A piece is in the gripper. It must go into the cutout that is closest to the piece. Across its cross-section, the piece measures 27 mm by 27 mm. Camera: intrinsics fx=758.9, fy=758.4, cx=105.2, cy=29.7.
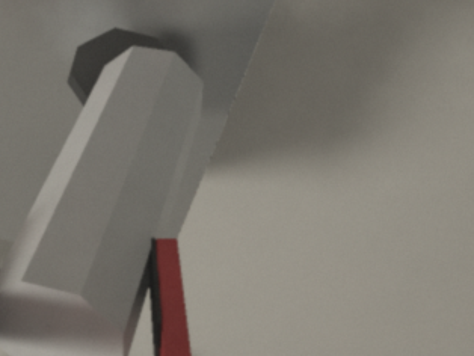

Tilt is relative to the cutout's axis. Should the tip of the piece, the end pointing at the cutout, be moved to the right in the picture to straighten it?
No

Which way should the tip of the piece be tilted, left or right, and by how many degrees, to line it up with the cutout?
Left, 16.8 degrees

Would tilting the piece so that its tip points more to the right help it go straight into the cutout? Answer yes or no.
no

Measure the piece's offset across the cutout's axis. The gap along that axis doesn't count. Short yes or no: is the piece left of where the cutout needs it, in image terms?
No

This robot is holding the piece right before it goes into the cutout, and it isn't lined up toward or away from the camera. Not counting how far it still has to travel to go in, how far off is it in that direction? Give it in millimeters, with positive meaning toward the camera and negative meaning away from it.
-1.7 mm

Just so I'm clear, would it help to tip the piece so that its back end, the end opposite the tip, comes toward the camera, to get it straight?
Yes

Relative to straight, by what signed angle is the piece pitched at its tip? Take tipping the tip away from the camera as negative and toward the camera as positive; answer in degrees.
+3.9°
